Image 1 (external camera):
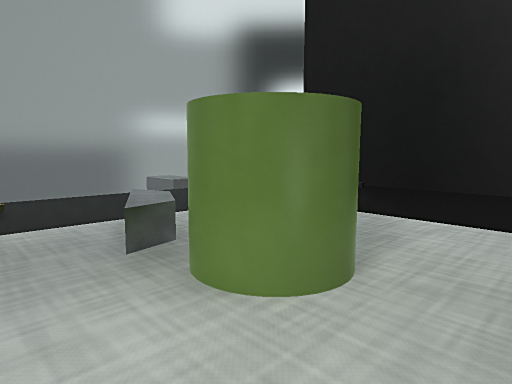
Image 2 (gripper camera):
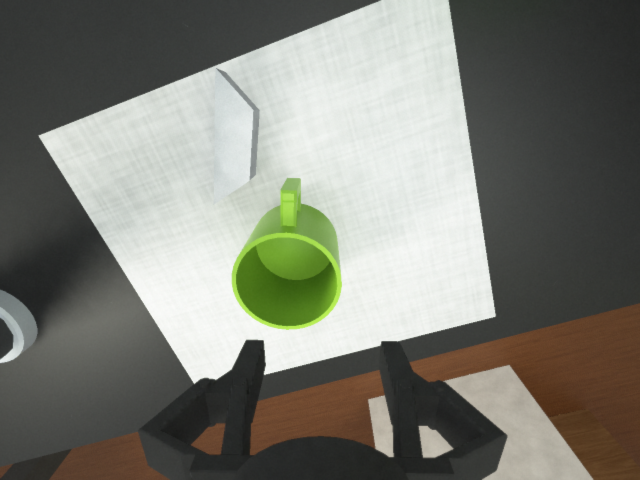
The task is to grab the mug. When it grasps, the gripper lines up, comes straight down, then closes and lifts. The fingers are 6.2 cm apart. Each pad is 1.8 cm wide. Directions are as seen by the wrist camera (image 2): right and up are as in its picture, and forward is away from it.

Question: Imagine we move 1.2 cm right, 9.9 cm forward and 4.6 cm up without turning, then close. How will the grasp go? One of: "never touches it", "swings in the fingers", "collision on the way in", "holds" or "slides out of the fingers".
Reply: holds

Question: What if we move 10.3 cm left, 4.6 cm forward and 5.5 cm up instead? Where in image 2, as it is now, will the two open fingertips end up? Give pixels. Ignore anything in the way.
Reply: [127, 249] and [217, 249]

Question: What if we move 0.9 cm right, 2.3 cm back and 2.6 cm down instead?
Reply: [276, 426] and [408, 427]
